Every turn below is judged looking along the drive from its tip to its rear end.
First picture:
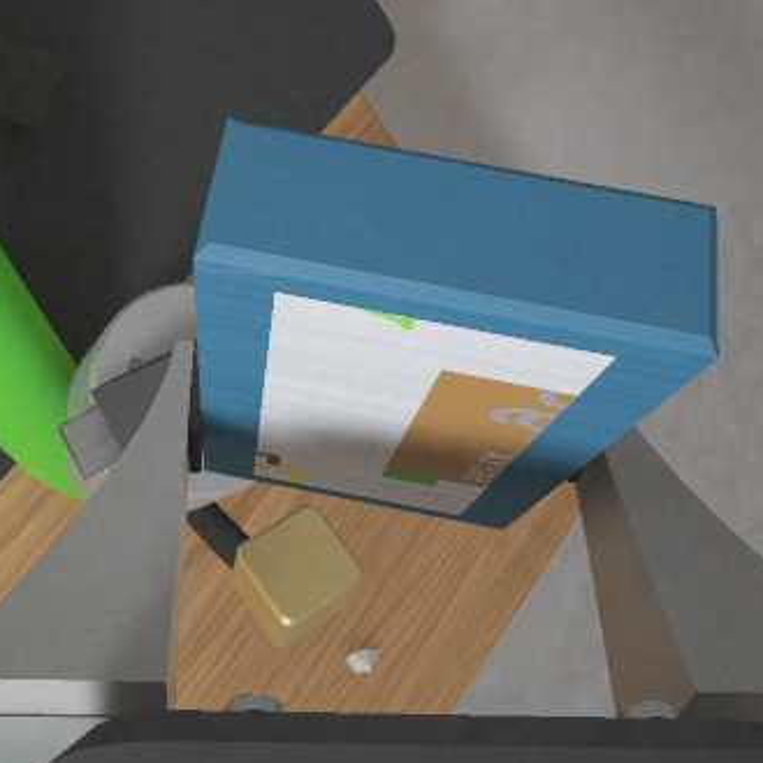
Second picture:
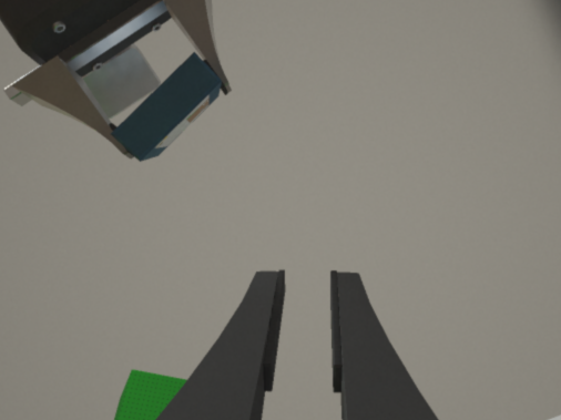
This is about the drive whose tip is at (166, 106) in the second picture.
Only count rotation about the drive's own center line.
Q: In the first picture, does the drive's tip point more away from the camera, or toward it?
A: away

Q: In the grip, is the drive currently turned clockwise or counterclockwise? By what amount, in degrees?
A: counterclockwise, 10°

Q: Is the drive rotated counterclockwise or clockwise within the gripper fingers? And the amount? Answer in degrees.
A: counterclockwise, 10°

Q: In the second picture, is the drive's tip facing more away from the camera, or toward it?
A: toward
